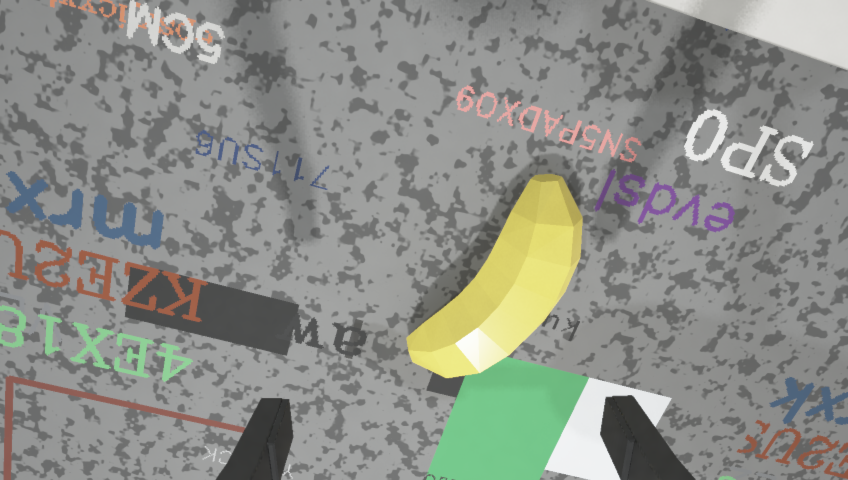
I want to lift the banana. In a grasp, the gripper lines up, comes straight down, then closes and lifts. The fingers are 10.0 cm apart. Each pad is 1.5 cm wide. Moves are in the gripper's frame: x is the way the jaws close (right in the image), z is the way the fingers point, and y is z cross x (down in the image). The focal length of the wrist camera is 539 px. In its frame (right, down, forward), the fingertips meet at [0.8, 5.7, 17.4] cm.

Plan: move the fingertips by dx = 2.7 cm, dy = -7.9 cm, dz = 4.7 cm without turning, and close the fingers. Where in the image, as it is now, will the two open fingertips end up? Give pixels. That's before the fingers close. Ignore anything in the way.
[378, 143] and [663, 143]

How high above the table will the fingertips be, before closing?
1.3 cm

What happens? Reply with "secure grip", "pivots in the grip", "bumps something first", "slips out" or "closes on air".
closes on air
